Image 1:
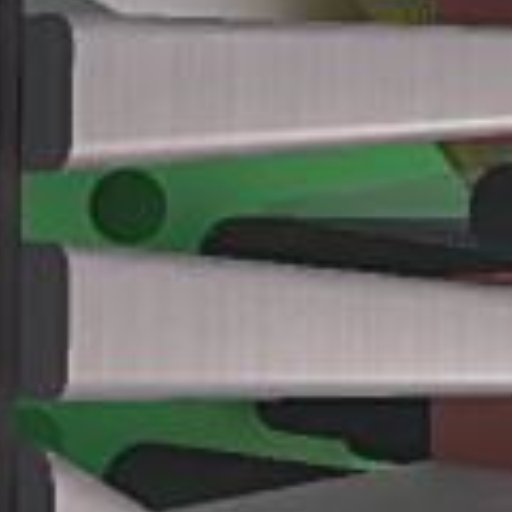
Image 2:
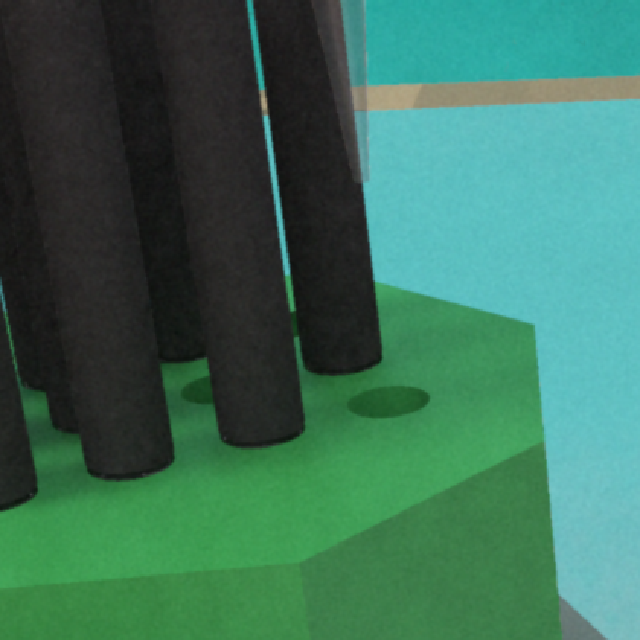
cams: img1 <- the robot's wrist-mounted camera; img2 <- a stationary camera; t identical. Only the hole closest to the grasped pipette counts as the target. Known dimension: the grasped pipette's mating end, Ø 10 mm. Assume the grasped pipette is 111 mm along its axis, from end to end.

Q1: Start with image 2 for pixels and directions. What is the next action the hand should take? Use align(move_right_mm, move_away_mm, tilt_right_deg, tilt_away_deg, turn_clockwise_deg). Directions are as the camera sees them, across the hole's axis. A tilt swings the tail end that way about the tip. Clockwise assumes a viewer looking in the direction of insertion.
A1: align(0.0, -0.2, 0, 0, 0)
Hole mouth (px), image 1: (128, 206)
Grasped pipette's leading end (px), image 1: (267, 208)
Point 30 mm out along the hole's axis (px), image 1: (264, 207)
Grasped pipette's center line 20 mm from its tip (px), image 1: (372, 209)
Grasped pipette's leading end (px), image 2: (361, 180)
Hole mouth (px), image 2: (388, 401)
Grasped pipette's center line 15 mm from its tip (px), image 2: (346, 66)
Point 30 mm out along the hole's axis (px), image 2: (362, 188)
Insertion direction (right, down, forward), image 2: [0.04, 0.89, 0.46]
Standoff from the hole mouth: 30.9 mm
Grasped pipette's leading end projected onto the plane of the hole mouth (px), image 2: (388, 401)
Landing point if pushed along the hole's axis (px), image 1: (127, 207)
